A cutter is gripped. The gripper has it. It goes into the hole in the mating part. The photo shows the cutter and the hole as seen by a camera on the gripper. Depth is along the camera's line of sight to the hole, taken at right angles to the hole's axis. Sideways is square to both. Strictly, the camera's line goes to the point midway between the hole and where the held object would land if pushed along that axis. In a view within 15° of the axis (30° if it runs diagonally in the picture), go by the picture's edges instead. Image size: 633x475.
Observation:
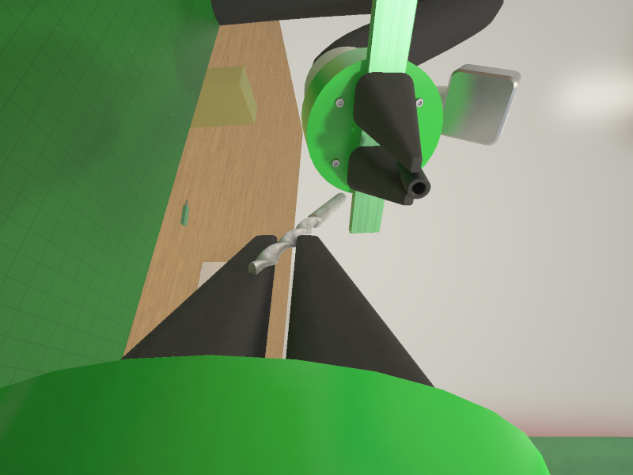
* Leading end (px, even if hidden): (341, 198)
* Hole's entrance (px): (418, 189)
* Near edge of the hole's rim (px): (417, 183)
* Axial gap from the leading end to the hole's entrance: 3.1 mm
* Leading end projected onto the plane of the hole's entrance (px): (340, 194)
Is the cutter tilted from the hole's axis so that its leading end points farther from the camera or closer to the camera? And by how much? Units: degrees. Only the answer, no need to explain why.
21° farther
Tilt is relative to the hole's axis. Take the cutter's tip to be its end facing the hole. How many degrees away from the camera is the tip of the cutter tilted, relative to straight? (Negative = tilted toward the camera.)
21°
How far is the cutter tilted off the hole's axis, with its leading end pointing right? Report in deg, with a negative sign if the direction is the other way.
13
